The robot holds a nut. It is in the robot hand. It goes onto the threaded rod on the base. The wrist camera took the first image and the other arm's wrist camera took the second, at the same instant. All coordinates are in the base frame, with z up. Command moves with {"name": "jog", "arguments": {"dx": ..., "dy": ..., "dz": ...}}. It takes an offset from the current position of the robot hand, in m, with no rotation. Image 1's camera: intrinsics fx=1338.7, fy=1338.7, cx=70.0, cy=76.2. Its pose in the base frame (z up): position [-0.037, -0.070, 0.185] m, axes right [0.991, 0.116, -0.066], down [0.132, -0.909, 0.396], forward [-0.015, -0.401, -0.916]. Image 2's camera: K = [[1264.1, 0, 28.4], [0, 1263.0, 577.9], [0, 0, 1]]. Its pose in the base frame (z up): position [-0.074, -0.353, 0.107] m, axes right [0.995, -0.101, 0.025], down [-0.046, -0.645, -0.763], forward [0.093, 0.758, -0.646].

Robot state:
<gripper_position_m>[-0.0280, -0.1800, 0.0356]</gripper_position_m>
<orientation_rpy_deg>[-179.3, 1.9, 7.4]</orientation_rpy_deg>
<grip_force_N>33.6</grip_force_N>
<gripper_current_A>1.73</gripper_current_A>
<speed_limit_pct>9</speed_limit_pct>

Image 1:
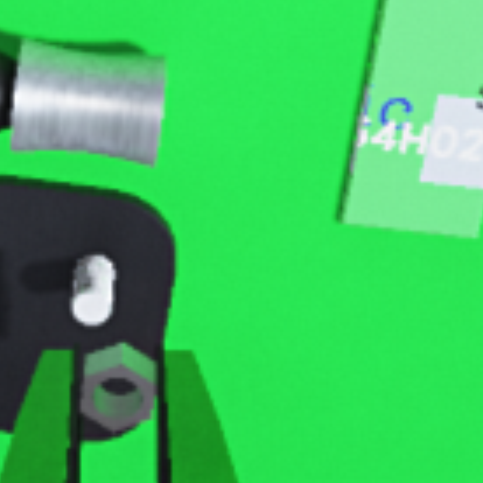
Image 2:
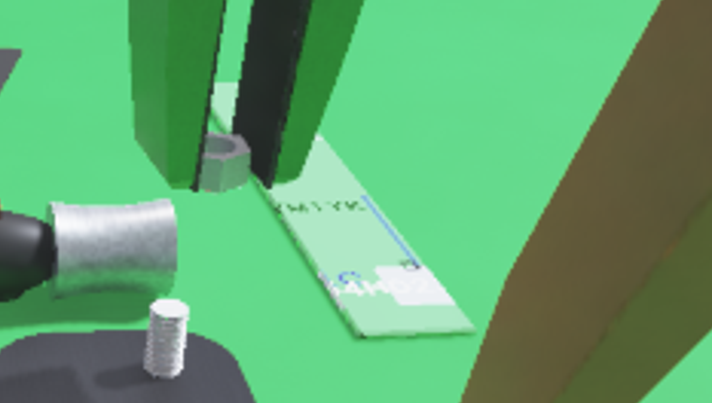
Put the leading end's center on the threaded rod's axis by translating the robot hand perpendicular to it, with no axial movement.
{"name": "jog", "arguments": {"dx": -0.0046, "dy": -0.0026, "dz": 0.0000}}
